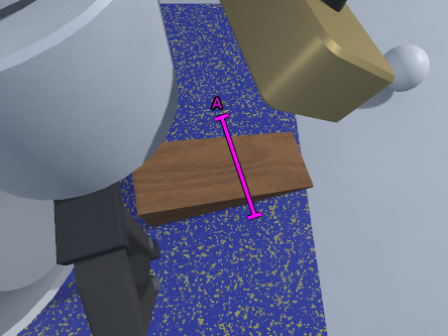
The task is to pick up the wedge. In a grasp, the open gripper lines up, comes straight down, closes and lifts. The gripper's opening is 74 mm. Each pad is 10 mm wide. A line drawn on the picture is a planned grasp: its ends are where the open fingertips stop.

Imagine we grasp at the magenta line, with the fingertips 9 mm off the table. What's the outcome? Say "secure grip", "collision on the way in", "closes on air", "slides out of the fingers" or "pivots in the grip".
secure grip
